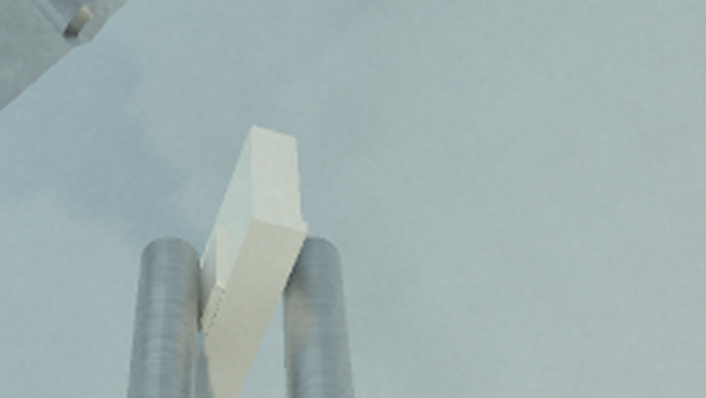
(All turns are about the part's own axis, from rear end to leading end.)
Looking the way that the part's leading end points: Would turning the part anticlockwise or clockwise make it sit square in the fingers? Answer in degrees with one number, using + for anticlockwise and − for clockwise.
17.8
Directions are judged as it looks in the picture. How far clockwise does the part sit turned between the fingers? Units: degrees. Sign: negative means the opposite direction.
17.8
